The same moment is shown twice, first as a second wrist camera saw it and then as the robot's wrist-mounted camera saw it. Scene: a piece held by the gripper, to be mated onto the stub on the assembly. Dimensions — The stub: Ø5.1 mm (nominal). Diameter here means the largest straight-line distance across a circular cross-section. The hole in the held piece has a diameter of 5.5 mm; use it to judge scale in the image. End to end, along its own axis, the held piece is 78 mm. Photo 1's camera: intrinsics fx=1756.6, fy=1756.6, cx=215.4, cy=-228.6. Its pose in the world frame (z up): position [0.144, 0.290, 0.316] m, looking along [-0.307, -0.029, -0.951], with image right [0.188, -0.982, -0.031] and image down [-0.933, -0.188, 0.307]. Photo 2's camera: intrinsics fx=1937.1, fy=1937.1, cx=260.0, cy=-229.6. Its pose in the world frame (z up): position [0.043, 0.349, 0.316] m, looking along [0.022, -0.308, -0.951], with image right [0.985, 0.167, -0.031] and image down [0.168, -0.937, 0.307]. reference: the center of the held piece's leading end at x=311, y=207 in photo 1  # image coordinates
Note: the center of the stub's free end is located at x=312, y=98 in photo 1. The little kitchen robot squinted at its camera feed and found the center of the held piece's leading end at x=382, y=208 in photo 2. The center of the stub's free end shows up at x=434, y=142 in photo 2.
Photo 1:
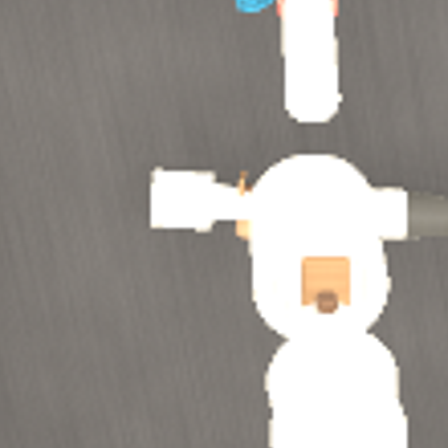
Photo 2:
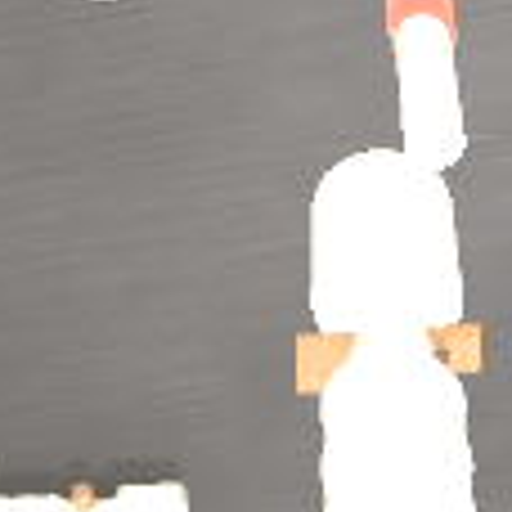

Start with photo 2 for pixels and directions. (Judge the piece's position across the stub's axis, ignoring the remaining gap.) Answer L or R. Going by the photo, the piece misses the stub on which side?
L
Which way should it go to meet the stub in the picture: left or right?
Right
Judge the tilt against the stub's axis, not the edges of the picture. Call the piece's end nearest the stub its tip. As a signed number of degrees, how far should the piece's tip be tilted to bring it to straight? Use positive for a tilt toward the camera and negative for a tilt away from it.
-3°
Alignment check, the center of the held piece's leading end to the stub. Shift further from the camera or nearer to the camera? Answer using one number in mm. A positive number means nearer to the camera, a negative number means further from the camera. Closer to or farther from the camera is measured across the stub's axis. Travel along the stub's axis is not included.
-0.5
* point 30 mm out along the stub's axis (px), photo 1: x=320, y=285
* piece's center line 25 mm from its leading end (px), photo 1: x=333, y=387
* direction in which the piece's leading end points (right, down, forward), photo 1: [-0.01, -0.30, 0.95]
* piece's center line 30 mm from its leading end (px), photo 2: x=396, y=466
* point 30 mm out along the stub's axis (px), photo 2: x=457, y=350
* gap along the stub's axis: 11.1 mm
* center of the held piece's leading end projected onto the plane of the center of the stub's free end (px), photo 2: x=378, y=140
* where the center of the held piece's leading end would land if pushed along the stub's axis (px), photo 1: x=309, y=143
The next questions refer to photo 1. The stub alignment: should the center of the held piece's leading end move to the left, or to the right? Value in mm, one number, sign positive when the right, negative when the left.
+0.4
